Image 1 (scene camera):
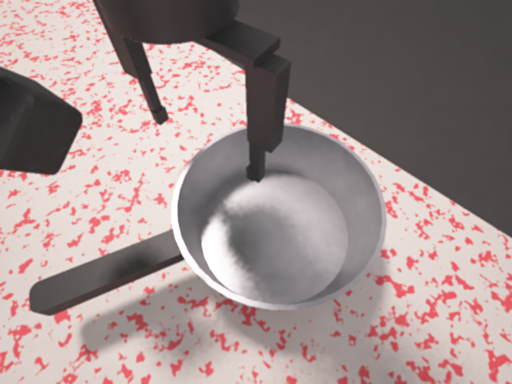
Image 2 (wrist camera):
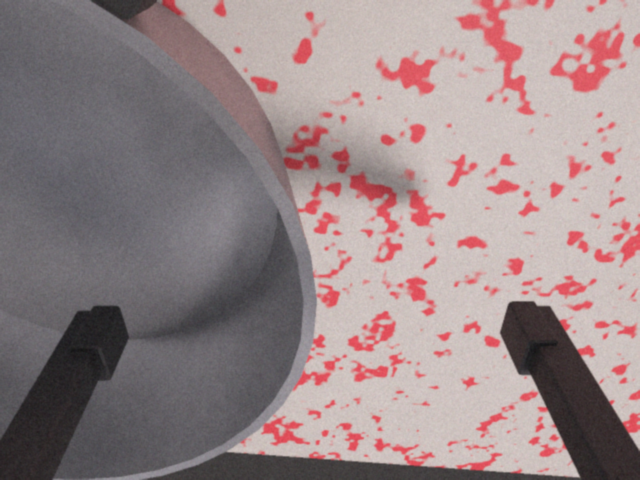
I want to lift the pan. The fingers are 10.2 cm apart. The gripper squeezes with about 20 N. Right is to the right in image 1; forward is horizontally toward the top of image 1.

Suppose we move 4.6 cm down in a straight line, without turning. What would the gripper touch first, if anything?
Nothing
